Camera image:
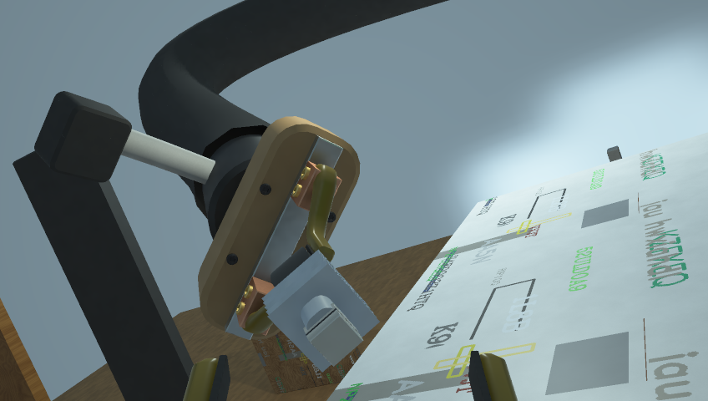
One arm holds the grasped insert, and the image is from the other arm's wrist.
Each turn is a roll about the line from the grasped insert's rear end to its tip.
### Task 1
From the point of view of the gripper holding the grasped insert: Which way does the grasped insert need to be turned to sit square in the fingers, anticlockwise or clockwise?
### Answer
Clockwise
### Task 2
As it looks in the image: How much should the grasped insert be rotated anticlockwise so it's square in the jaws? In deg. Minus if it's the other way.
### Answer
+25
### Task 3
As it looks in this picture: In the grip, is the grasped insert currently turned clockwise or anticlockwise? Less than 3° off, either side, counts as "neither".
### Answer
Clockwise
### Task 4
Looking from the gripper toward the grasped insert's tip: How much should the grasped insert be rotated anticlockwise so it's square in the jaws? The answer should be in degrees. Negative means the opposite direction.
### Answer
-25
